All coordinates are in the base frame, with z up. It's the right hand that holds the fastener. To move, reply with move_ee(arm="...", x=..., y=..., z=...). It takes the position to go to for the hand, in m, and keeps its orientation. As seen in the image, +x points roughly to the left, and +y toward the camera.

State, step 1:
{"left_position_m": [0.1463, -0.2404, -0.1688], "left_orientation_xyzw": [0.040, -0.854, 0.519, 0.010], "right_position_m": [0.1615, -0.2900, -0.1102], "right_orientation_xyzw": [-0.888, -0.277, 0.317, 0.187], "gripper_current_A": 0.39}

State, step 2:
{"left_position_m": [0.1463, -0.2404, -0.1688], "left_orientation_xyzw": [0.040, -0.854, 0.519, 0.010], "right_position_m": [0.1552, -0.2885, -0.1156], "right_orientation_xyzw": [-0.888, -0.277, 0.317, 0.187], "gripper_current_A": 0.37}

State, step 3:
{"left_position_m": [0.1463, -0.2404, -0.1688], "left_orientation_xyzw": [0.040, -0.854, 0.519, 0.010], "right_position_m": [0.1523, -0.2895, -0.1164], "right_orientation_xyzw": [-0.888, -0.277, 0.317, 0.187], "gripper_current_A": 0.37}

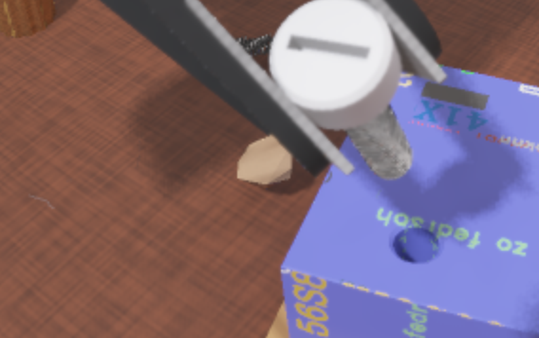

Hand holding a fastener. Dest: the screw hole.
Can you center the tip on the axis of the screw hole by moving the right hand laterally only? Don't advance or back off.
move_ee(arm="right", x=0.1464, y=-0.2962, z=-0.1164)
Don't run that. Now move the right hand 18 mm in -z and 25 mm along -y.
move_ee(arm="right", x=0.1523, y=-0.3145, z=-0.1344)
